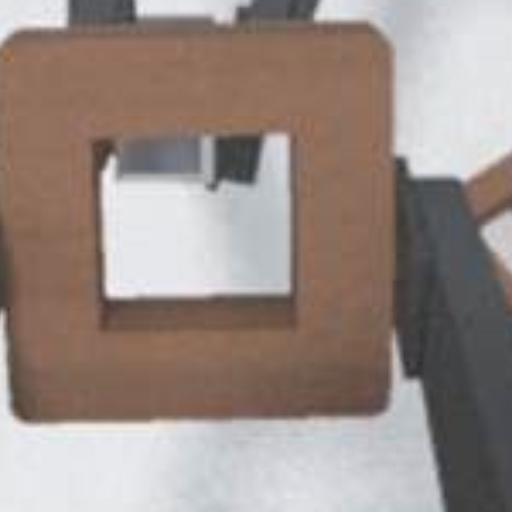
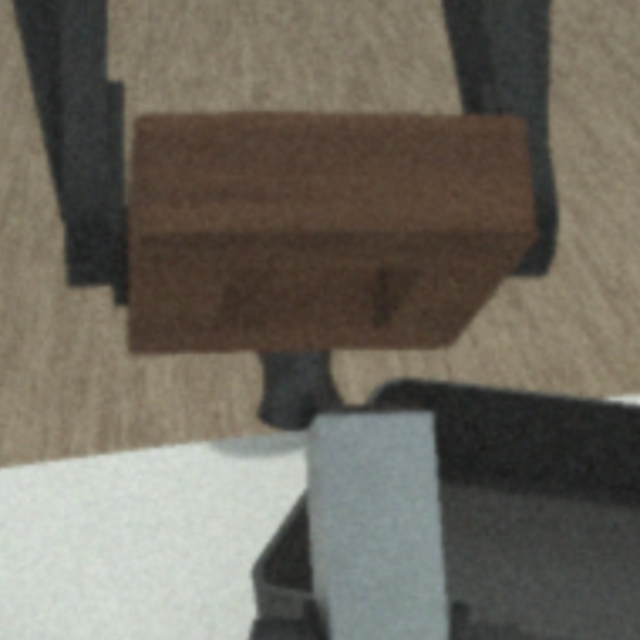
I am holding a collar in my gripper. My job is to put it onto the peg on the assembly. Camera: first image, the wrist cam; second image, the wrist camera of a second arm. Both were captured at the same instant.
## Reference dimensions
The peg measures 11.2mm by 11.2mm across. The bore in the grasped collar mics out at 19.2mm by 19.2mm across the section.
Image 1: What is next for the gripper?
Tilt the collar's tail end 4 degrees toward the top of the picture, pivoting on its leading end. Move the collar 3.5 mm left and 5.7 mm toward the top of the picture. Then guide it straight on.
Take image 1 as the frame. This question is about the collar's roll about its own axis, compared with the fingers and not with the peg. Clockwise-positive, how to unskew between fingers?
+2°
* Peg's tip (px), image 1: (163, 135)
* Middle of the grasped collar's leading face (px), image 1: (196, 205)
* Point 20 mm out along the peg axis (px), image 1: (161, 159)
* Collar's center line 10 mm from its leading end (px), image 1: (195, 229)
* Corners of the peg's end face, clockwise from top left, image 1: (124, 97), (202, 97), (201, 173), (125, 173)
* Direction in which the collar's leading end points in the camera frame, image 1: [0.02, -0.31, 0.95]
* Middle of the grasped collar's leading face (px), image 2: (314, 299)
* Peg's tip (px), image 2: (365, 411)
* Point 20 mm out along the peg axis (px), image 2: (351, 219)
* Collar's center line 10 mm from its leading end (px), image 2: (309, 210)
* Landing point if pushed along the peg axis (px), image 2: (323, 423)
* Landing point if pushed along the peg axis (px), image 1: (195, 185)
